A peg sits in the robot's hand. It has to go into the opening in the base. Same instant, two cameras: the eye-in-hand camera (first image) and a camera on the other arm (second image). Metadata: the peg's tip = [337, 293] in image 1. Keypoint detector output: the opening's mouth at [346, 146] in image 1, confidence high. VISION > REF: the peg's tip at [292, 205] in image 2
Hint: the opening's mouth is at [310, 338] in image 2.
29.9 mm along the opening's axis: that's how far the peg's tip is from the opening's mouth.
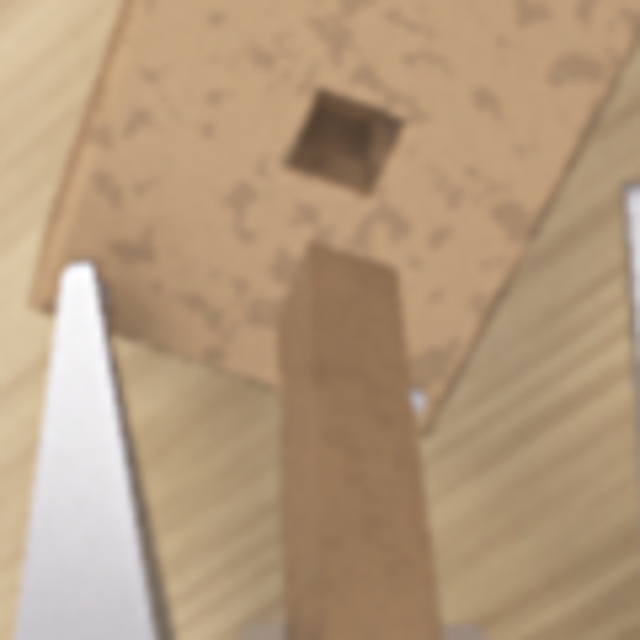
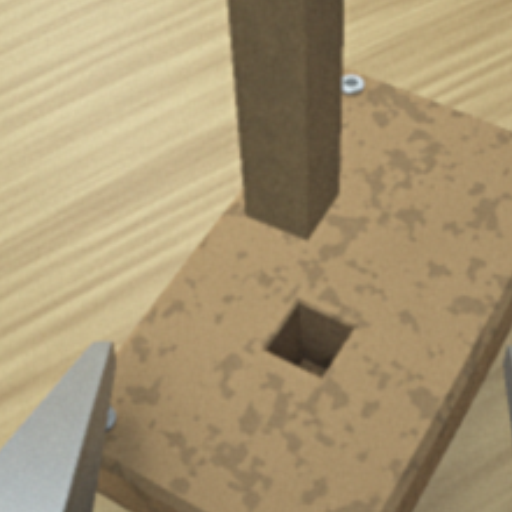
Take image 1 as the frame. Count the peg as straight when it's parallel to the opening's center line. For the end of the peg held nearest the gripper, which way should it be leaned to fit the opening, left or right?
left

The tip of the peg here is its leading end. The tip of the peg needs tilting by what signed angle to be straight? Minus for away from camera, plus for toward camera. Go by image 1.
+3°

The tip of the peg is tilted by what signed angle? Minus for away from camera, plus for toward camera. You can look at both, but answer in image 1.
-3°

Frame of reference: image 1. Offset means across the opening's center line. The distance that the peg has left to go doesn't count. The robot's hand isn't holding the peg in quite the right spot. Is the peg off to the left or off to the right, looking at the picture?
It's off to the left.
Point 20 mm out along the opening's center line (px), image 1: [347, 246]
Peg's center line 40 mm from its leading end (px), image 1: [355, 557]
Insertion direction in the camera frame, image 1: [0.00, -0.65, 0.76]
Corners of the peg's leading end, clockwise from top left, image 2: [279, 171], [339, 194], [307, 241], [245, 216]
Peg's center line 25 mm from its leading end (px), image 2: [288, 41]
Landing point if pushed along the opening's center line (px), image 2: [304, 331]
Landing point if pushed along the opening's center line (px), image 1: [336, 137]

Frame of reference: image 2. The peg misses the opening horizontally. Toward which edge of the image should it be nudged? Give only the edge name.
right
